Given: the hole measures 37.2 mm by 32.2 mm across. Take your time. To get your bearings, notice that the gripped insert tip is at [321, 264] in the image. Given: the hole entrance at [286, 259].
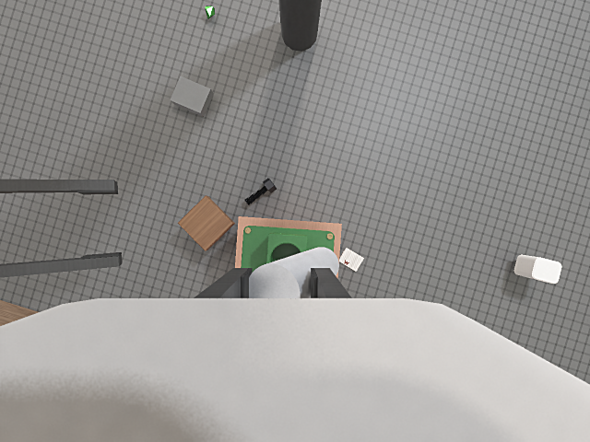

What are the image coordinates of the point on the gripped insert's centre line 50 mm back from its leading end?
[305, 273]
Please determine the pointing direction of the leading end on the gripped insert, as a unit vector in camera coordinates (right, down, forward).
[0.32, 0.00, 0.95]
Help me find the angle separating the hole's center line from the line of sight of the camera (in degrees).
7°
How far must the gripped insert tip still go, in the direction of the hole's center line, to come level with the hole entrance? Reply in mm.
Unclear from nearly end-on: about 25 to 57 mm. A look from the side would help.
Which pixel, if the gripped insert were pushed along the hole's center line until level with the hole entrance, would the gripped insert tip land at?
[318, 259]
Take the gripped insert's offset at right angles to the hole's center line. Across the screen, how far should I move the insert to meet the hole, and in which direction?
32 mm to the left
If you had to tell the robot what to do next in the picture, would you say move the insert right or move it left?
I'd say move it left.
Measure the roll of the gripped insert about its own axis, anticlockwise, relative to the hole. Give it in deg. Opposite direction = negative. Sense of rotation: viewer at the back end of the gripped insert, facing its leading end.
4
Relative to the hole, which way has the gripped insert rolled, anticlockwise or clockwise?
Anticlockwise
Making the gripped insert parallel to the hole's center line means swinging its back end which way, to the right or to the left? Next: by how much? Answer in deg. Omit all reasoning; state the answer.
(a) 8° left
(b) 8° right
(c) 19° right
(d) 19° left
c
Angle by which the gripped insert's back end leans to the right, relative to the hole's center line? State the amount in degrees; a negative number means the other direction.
-19
